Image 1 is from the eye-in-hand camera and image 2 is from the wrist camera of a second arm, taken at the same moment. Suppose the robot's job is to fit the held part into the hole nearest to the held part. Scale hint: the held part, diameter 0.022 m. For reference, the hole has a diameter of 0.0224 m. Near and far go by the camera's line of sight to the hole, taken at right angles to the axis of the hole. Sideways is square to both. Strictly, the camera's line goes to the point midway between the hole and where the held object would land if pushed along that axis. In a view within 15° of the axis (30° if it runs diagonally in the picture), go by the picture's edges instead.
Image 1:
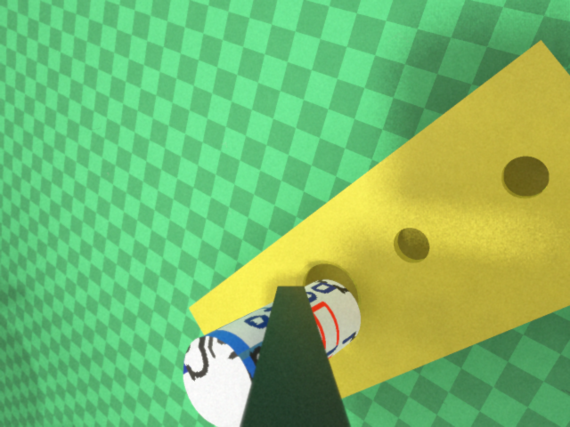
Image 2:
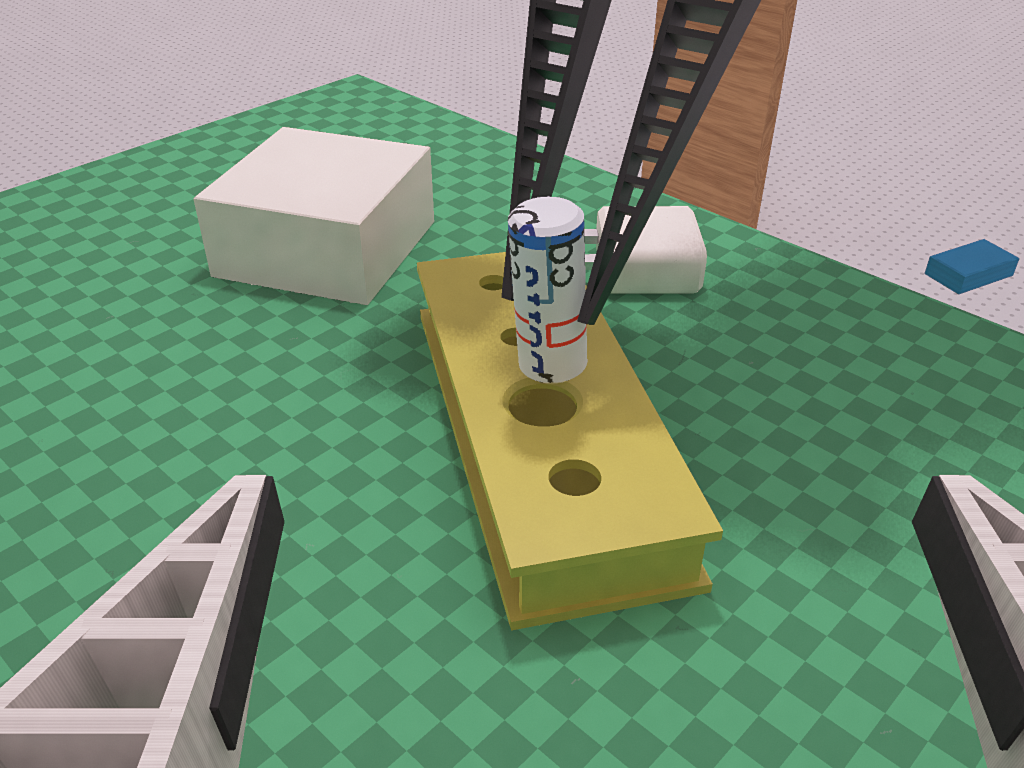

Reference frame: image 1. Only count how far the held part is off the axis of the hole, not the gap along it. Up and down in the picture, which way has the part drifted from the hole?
Down

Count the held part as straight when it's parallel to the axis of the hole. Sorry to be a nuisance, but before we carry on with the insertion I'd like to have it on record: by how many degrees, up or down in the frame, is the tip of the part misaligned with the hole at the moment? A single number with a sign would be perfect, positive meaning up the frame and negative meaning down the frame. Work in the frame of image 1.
-4°

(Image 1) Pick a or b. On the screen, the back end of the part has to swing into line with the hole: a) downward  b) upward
a

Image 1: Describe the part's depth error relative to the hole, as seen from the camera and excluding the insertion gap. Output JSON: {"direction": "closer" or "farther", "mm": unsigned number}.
{"direction": "closer", "mm": 4.9}
